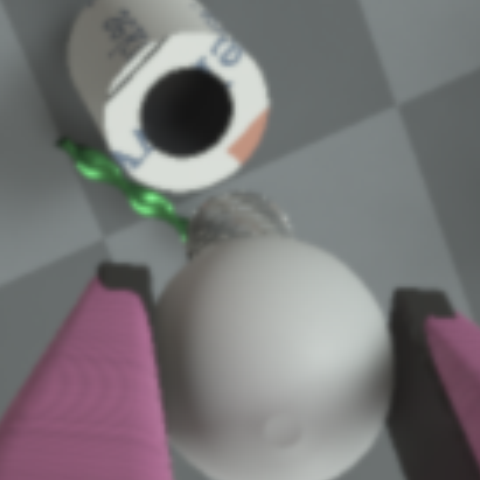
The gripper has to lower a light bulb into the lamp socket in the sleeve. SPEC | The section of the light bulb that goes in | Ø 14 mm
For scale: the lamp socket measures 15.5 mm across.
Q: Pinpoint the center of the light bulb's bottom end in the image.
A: [237, 238]
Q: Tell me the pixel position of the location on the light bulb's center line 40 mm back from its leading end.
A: [278, 411]
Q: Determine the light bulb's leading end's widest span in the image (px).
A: 106 px
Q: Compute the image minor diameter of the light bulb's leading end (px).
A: 96 px
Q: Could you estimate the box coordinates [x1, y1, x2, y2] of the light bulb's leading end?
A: [185, 189, 290, 285]
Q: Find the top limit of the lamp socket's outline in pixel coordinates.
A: [188, 65]
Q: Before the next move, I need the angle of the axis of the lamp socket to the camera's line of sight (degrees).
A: 26°
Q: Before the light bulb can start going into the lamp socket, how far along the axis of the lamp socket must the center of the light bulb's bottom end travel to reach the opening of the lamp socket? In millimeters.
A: 43.8 mm
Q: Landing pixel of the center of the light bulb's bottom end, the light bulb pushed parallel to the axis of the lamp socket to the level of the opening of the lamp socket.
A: [154, 114]
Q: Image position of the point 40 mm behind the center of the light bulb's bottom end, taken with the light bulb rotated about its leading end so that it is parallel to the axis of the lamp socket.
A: [353, 410]
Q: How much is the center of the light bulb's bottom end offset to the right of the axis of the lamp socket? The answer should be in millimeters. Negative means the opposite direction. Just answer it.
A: -5.2
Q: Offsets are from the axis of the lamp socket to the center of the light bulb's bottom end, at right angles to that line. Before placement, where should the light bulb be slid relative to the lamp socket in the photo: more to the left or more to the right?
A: It should be slid more to the right.
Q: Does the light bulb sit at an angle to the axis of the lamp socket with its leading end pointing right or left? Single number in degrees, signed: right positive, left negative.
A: +11
